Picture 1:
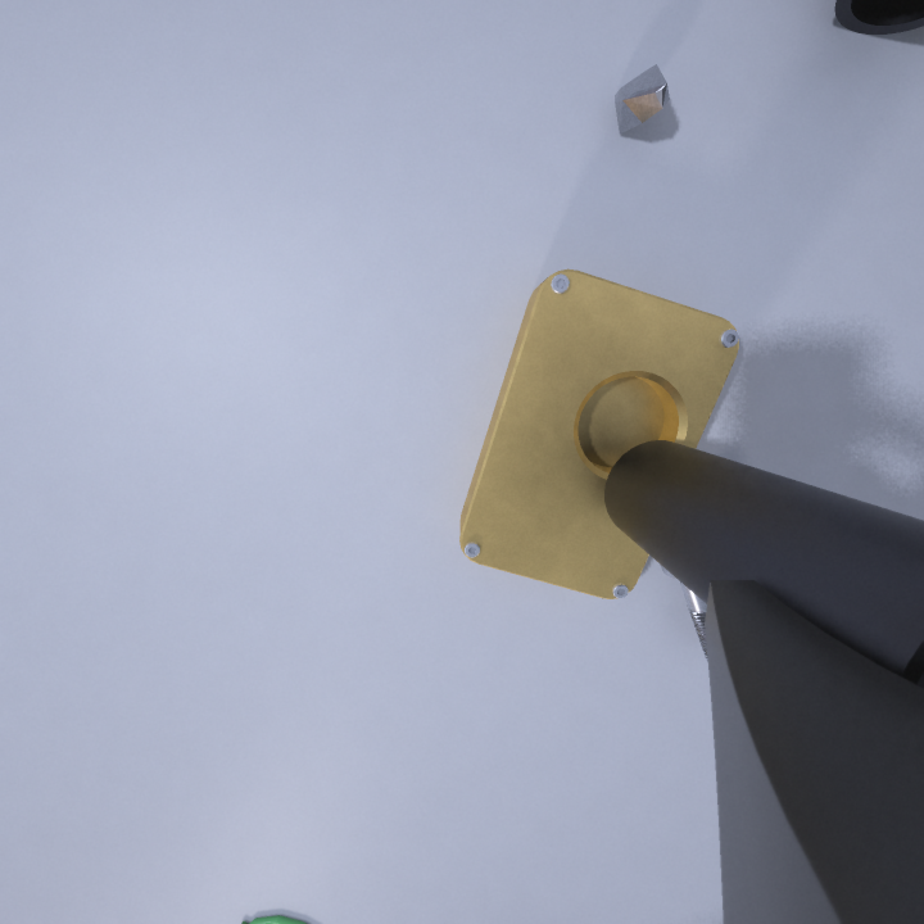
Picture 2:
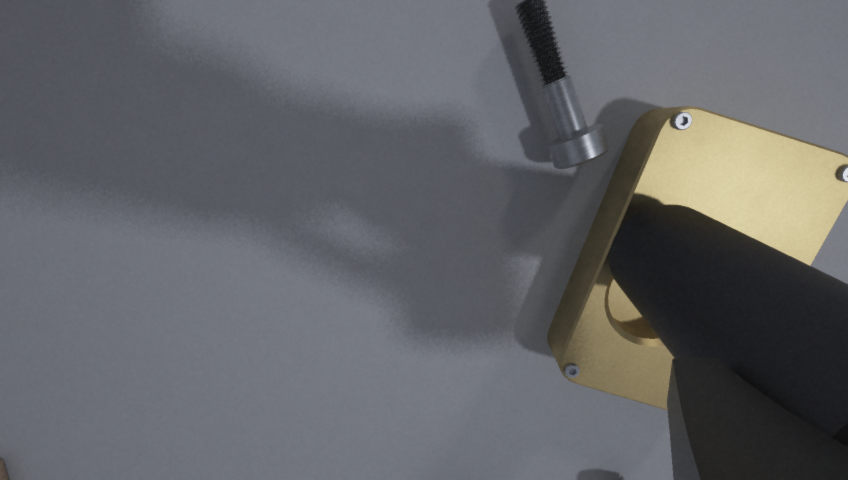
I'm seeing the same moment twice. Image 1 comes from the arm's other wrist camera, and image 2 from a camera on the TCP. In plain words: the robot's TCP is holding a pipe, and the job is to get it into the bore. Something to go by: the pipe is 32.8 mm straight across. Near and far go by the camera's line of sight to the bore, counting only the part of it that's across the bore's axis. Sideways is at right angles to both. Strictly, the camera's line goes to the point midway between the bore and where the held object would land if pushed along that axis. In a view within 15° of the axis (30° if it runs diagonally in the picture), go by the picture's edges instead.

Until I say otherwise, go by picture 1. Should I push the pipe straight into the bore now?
No. Tilt the pipe's tail end 4° down in the image and 3° towards the camera, pivoting on its leading end. Shift the pipe 12.8 mm up in the image and 14.4 mm towards the camera. Then slide it straight in.
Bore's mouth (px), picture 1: x=630, y=428
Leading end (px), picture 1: x=654, y=490
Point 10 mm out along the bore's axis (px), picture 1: x=642, y=434
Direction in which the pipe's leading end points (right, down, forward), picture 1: [-0.07, -0.21, 0.97]
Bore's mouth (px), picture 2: x=659, y=297
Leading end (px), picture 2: x=663, y=255
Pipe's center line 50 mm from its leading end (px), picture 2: x=759, y=333
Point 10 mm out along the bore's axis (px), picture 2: x=674, y=309
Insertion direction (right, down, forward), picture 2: [0.04, -0.26, 0.96]
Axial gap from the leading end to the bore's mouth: 9.8 mm
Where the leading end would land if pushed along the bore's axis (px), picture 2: x=649, y=246
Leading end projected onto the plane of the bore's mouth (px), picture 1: x=642, y=482
